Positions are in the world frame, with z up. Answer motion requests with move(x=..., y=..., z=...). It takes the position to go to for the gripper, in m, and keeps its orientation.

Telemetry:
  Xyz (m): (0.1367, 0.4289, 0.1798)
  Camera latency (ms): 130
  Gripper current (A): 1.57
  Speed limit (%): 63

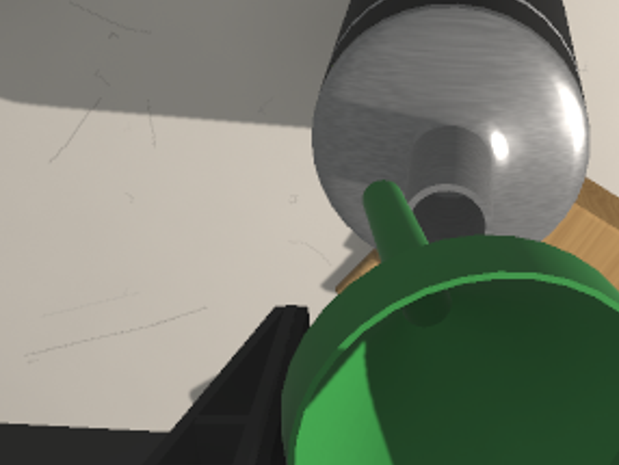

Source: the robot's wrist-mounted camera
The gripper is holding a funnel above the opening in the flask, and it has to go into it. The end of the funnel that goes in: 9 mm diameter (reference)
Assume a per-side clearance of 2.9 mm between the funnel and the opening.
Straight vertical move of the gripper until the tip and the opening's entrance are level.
move(x=0.1367, y=0.4289, z=0.1676)

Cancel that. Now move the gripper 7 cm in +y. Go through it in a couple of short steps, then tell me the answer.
Now at (0.1367, 0.4289, 0.1798)
Move by (0.0000, 0.0700, 0.0000)
x: 0.1367 + 0.0000 = 0.1367
y: 0.4289 + 0.0700 = 0.4989
z: 0.1798 + 0.0000 = 0.1798
So: move(x=0.1367, y=0.4989, z=0.1798)

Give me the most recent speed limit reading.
63%
